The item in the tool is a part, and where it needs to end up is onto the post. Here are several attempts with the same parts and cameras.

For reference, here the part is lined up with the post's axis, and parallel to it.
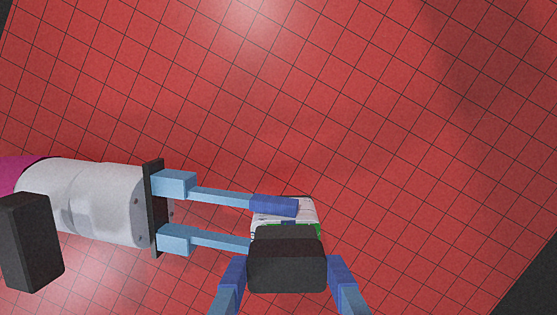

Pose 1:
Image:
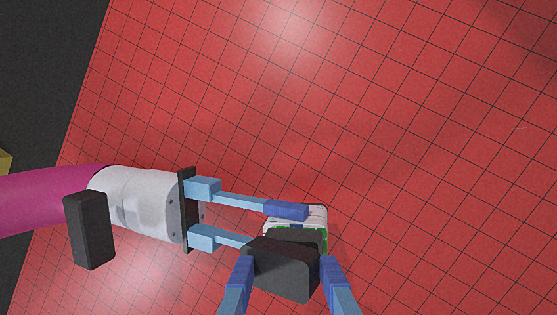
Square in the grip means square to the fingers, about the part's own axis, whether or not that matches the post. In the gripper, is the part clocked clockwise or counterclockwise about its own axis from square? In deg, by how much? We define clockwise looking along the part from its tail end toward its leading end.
Clockwise, 2°
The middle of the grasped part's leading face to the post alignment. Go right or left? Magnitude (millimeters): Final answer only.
Right, 2.5 mm
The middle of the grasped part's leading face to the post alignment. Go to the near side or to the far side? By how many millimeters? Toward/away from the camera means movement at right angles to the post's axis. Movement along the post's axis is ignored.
Far side, 6.0 mm
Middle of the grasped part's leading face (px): (286, 259)
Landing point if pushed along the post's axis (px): (290, 244)

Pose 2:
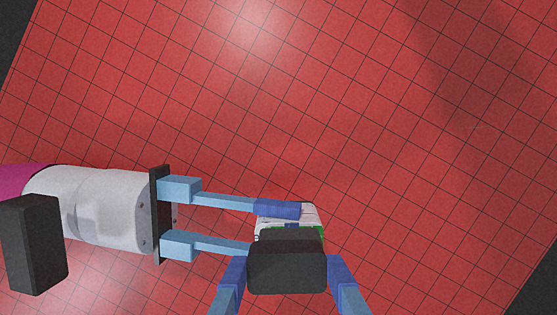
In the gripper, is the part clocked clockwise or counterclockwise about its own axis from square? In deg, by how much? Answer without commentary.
0°
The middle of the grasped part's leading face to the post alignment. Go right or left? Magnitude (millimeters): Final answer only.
Right, 3.1 mm
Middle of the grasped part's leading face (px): (285, 258)
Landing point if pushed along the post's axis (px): (285, 254)

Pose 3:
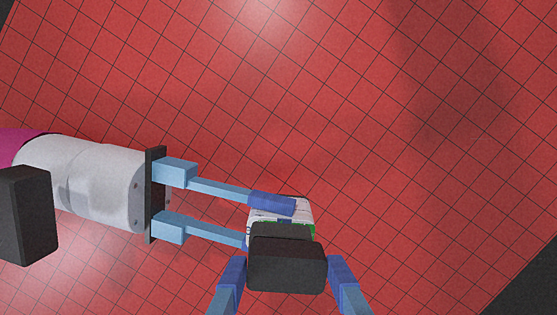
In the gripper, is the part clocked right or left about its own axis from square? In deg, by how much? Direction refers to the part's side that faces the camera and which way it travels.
Right, 7°
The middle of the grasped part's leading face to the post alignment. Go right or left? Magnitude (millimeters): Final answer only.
Left, 3.7 mm
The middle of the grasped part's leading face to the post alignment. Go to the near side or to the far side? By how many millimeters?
Far side, 0.9 mm
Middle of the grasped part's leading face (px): (285, 255)
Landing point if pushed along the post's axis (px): (285, 248)

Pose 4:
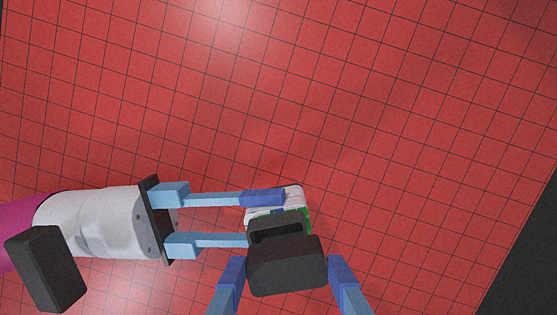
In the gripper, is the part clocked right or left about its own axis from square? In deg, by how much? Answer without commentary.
Left, 9°
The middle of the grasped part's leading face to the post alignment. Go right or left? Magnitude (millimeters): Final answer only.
Left, 5.3 mm
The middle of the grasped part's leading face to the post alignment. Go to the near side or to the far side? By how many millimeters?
Near side, 1.3 mm
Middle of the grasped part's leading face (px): (285, 254)
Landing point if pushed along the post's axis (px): (284, 239)

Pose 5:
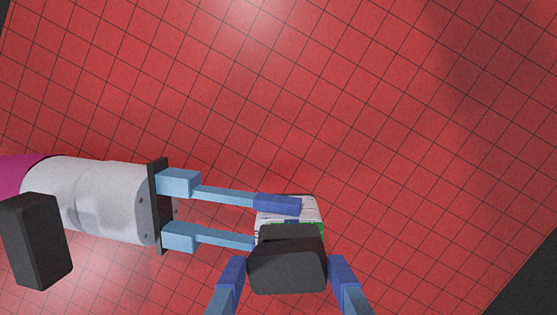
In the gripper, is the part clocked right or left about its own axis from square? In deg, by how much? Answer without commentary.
Left, 14°
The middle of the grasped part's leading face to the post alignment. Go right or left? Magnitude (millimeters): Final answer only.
Left, 0.3 mm
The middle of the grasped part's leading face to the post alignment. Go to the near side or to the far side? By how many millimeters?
Far side, 0.3 mm
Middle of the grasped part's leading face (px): (290, 257)
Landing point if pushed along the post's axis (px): (290, 250)

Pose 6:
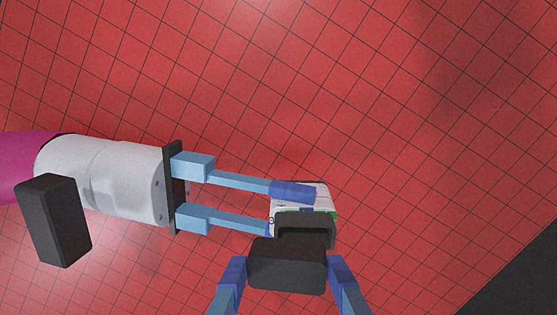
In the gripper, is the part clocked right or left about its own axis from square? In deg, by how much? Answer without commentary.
0°
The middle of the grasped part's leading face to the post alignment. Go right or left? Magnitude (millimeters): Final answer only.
Right, 12.0 mm
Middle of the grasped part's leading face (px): (288, 254)
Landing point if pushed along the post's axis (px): (288, 239)

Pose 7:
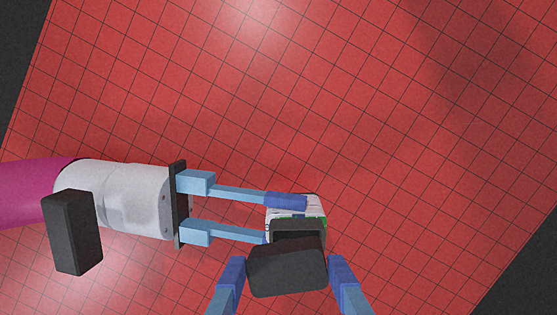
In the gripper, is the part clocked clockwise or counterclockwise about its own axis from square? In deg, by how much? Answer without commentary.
Counterclockwise, 12°
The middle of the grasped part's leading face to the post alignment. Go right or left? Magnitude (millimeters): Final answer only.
Right, 7.6 mm
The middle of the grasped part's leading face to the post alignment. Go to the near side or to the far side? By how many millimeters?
Far side, 7.2 mm
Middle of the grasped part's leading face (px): (288, 258)
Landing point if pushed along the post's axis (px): (287, 234)
